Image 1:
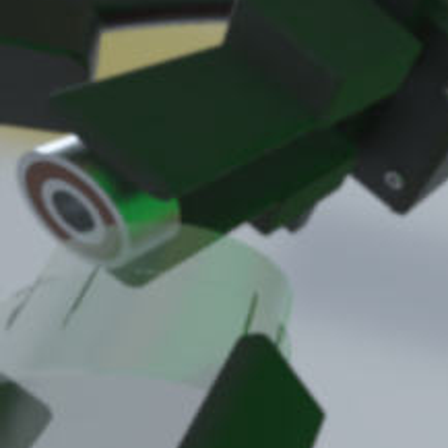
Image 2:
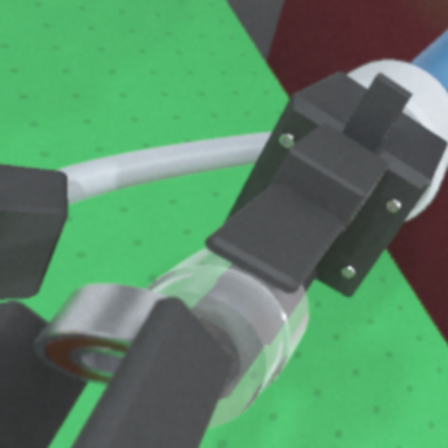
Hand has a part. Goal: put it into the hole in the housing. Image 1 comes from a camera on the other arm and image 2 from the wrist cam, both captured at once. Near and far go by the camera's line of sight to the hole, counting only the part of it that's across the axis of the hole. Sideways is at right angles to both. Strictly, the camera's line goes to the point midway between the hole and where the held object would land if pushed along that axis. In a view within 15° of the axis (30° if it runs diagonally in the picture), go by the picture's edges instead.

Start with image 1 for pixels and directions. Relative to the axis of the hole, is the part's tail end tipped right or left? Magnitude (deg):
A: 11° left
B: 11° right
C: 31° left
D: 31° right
D
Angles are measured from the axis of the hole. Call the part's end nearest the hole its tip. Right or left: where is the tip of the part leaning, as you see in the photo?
left
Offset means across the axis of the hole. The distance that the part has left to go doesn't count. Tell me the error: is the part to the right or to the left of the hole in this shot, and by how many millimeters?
To the left, 16.5 millimeters
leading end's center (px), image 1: [73, 212]
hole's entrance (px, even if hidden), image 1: [177, 294]
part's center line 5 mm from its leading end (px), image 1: [106, 197]
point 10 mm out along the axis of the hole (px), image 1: [197, 246]
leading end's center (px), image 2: [137, 316]
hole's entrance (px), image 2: [186, 362]
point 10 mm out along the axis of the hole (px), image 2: [156, 394]
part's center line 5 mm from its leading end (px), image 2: [121, 343]
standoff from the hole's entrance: 11.7 mm
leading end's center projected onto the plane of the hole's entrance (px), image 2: [176, 287]
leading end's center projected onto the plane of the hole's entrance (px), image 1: [35, 271]
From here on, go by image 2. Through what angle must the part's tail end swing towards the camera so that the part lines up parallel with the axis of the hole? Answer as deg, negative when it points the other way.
25
